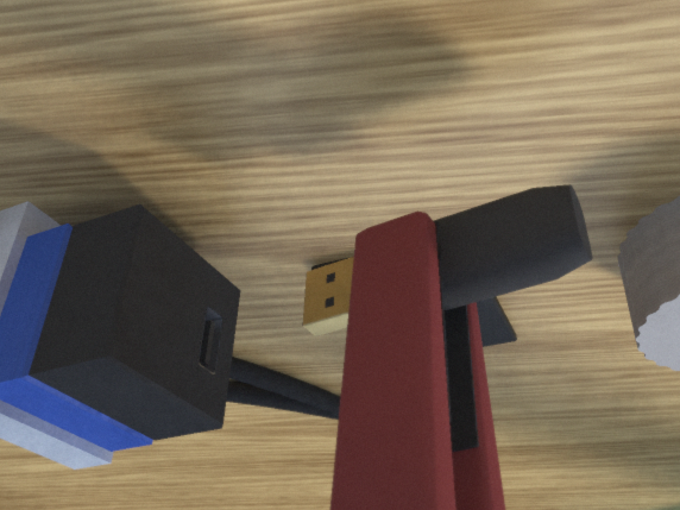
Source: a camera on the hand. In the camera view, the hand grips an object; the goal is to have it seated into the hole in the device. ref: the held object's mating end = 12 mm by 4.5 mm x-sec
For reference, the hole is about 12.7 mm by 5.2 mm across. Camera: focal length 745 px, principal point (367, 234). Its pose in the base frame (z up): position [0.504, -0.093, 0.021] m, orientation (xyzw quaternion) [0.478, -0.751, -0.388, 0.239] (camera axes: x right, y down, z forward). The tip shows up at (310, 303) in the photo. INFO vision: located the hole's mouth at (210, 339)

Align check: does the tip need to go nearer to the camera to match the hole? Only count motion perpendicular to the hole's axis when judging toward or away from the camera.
No
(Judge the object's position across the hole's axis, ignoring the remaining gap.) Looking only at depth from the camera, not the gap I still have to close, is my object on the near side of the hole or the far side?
It's on the near side.
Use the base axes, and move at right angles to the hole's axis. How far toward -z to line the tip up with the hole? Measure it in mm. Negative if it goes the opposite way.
-0.1
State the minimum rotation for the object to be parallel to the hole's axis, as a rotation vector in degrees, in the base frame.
[-1, 0, -4]
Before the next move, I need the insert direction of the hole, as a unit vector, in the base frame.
[0.00, 1.00, 0.00]
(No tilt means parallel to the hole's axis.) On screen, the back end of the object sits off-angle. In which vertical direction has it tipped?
Up
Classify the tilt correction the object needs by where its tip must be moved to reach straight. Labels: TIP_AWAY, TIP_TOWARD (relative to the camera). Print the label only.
TIP_TOWARD
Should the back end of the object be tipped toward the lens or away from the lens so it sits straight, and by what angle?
Away from the lens, 2°
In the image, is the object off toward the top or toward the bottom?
Top
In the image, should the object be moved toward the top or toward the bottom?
Bottom
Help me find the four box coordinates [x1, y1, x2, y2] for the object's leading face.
[301, 271, 318, 337]
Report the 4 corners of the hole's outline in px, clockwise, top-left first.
(207, 306), (222, 317), (214, 373), (198, 363)
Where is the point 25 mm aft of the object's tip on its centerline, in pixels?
(432, 266)
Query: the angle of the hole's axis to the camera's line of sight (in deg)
56
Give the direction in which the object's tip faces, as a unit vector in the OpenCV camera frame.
[-0.87, 0.29, 0.39]
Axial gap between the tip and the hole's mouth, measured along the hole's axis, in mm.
25.1 mm
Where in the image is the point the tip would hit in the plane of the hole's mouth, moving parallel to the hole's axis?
(199, 330)
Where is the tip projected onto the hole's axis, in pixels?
(320, 314)
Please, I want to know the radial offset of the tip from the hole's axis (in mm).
4.0
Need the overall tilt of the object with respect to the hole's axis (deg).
4
